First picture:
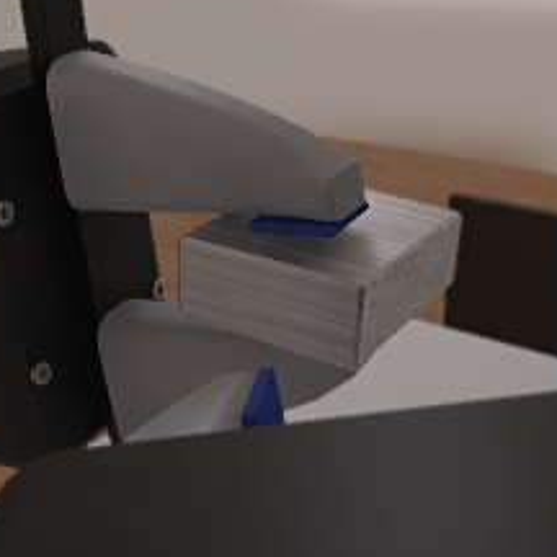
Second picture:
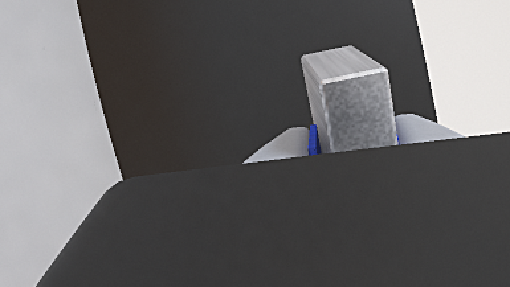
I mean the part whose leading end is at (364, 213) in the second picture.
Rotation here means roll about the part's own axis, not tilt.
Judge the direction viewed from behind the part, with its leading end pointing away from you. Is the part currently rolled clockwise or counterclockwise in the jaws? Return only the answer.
counterclockwise
